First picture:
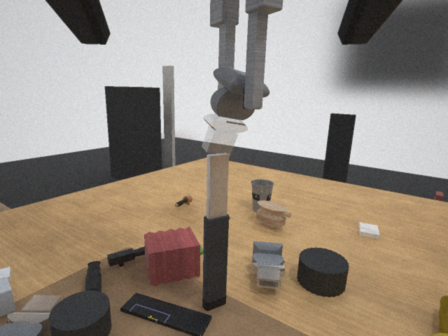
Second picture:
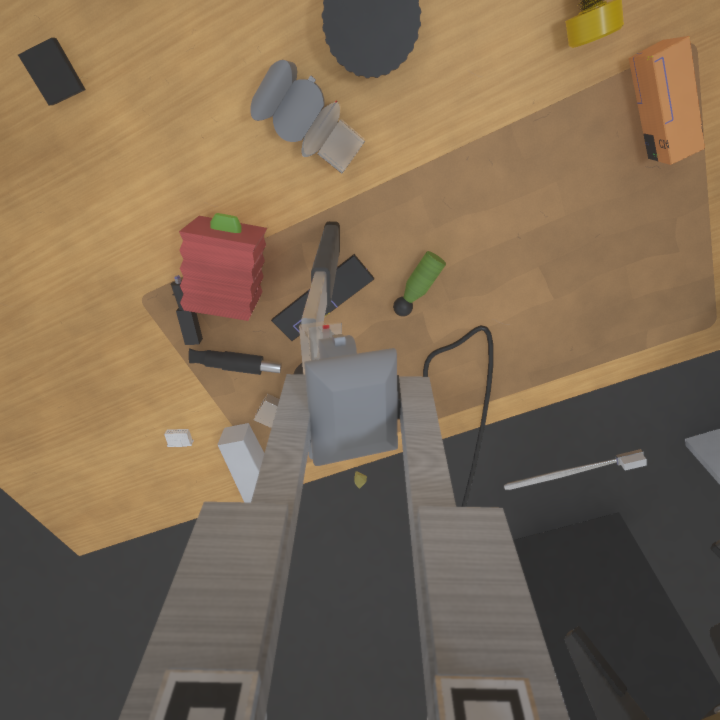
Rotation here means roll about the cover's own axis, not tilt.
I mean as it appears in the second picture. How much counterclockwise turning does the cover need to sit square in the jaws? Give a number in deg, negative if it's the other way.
-3.3

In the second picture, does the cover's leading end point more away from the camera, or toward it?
Away

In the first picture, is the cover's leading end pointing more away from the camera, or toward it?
Away

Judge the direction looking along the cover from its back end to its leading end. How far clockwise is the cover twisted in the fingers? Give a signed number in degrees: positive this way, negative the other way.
-3.3
